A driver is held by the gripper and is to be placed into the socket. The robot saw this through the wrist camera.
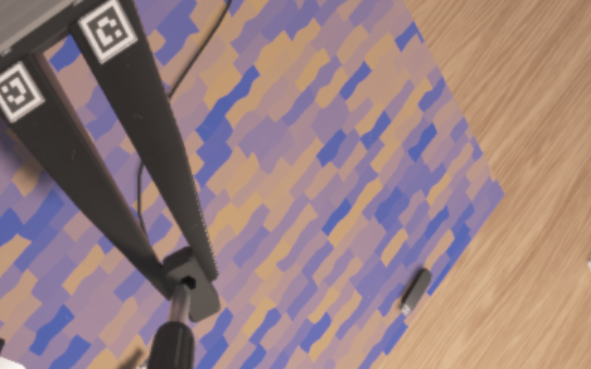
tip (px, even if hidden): (181,291)

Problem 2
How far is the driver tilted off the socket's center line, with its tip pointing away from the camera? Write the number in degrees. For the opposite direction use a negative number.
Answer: 6

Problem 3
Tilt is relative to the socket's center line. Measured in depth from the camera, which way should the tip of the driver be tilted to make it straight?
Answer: Toward the camera

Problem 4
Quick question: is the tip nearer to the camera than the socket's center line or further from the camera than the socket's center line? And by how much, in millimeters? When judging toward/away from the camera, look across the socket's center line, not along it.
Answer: further, 3.4 mm

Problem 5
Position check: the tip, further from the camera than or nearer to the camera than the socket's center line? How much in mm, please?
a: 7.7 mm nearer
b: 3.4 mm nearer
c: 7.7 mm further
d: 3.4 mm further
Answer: d
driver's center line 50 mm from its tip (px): (175,332)
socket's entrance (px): (187,283)
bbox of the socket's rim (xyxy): [179, 275, 196, 291]
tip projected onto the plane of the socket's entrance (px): (181,291)

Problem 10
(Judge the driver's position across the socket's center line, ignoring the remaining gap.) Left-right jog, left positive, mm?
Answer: -3.2 mm

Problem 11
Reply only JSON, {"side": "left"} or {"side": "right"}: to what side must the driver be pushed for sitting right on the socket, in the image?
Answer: {"side": "right"}

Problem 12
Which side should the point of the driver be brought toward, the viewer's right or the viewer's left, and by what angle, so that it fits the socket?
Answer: The viewer's left, 4°

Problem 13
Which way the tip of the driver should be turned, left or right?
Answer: It should be turned to the left.

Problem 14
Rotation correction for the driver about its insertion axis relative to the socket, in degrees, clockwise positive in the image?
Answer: -16

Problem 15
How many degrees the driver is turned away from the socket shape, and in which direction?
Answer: 16° clockwise
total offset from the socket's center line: 4.7 mm
